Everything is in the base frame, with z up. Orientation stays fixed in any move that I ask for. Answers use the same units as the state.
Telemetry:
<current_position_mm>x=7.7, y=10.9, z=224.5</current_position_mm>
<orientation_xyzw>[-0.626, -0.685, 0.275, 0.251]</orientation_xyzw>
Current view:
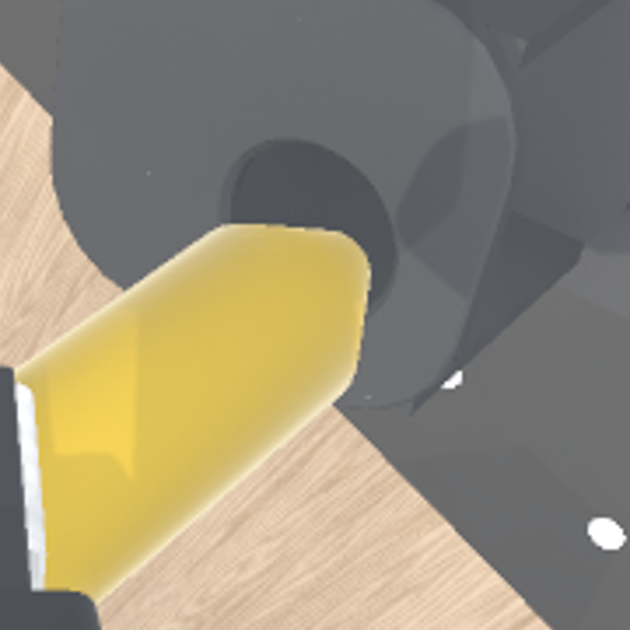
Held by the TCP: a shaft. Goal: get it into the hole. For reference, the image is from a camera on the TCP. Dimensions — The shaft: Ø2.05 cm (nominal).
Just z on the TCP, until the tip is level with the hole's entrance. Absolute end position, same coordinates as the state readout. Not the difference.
x=7.7, y=10.9, z=216.1

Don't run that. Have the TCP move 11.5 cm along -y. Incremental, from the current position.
x=0.0, y=-115.0, z=0.0
